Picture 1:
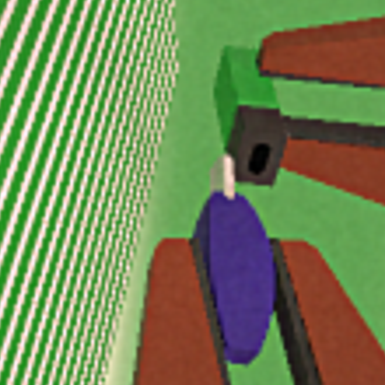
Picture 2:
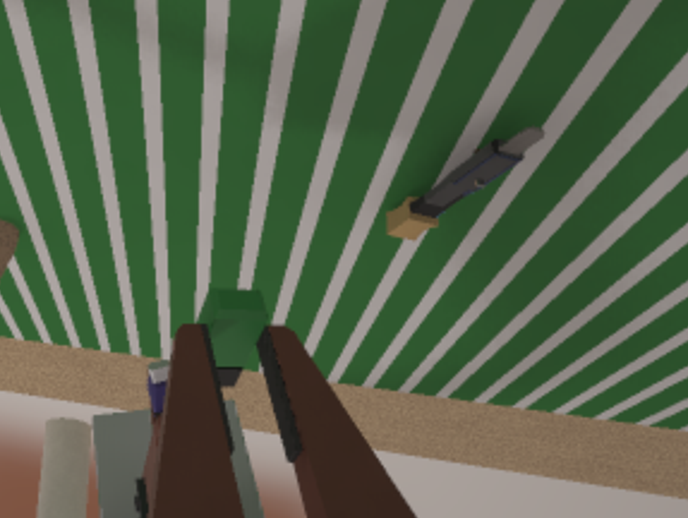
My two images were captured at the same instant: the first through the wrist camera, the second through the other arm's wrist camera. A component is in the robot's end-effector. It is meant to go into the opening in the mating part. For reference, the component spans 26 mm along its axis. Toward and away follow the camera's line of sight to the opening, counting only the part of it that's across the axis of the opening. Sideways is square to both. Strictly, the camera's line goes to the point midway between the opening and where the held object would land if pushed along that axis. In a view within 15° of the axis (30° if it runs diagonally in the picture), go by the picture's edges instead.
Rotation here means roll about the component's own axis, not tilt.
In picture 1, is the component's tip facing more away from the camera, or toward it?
away
